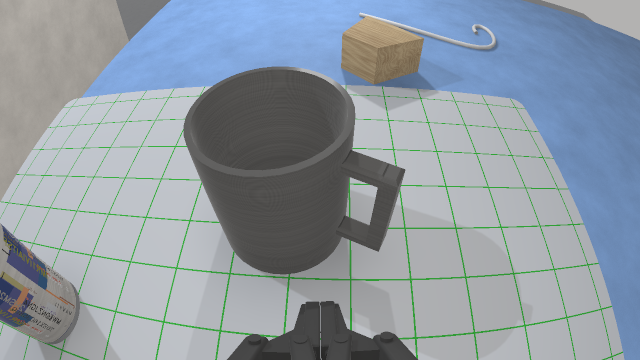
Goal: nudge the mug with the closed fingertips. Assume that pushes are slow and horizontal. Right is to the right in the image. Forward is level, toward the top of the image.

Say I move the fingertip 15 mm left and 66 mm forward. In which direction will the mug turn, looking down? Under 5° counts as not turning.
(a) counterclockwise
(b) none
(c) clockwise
b

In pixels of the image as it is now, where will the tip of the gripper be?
[291, 198]

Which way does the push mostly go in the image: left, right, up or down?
up

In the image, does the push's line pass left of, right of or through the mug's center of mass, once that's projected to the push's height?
Through it
